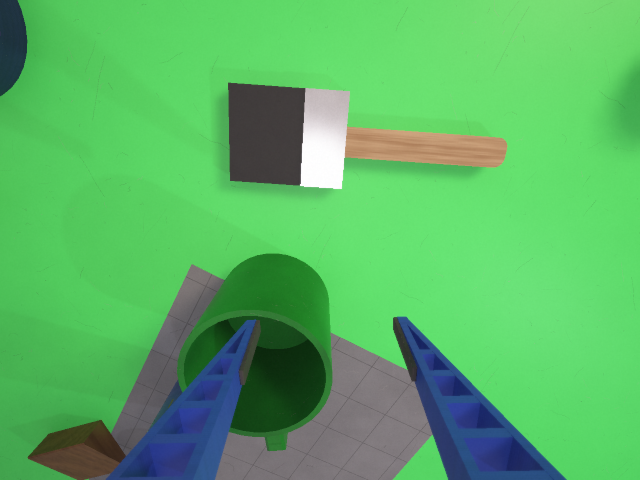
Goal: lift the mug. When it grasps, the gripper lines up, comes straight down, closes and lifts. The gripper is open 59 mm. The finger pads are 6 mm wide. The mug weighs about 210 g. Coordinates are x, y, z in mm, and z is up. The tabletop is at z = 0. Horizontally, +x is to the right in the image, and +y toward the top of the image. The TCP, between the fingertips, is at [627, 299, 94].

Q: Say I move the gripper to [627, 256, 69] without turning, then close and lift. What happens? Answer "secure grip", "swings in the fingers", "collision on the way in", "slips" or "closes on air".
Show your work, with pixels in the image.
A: Open fingertips: [271, 366] and [377, 364]
Their height above the table: 69 mm
Way in: clear.
The fingers overlap it by 10 mm from their tips.
Width at the pads: 3 mm
Once gripped, the pads press on it head-on.
Weight: about 210 g
Center of mass: [269, 336], 39 mm horizontally from the middle of where it's gripped
The pads can hold that.
Answer: secure grip
